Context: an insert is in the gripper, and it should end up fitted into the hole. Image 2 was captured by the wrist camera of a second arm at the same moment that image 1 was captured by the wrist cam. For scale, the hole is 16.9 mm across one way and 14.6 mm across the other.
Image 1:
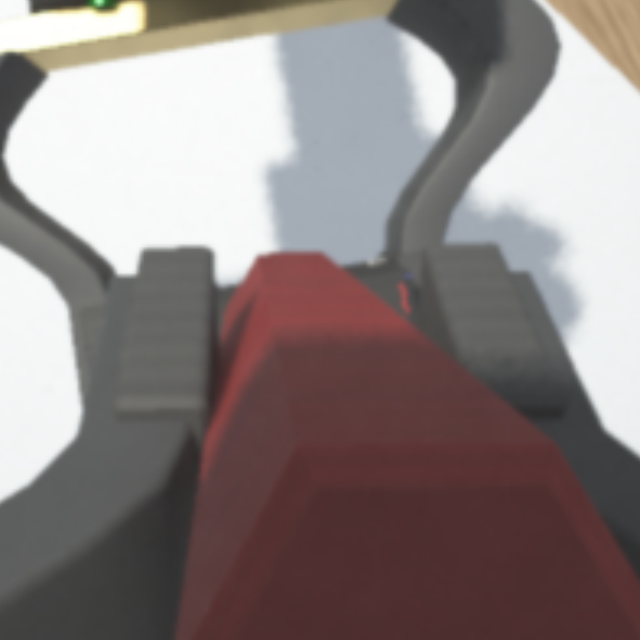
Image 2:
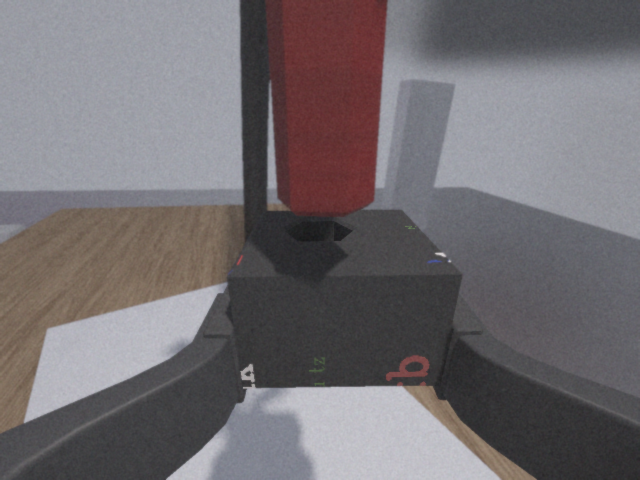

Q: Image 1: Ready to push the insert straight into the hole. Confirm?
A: No. Twist the insert 9 degrees counterclockwise, as seen from its back end. Move the insert 3.9 mm right and 18.8 mm down in the image. Then slide it straight in.
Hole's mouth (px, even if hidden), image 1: (315, 439)
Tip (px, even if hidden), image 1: (290, 308)
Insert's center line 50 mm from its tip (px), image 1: (324, 396)
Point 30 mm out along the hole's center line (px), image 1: (337, 510)
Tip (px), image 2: (324, 205)
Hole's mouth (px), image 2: (319, 228)
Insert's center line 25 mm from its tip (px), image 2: (325, 30)
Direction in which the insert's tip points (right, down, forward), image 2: [0.01, 0.93, 0.36]
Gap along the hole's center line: 11.4 mm
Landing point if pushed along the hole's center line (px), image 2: (324, 265)
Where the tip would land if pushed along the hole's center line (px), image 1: (286, 299)
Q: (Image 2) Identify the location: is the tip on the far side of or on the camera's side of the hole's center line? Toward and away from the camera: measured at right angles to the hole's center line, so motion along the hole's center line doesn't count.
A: Camera's side
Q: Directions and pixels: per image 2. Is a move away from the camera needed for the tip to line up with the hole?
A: Yes
